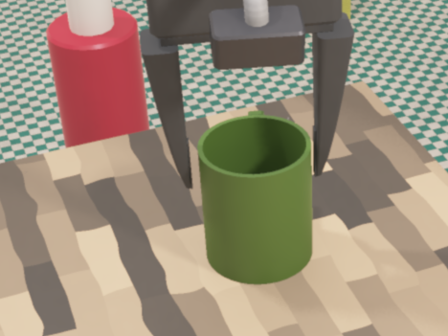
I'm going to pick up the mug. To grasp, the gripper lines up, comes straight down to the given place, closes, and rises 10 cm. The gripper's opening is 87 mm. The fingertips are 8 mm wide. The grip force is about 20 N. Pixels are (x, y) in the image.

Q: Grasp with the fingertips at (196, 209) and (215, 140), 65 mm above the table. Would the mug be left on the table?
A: Yes.
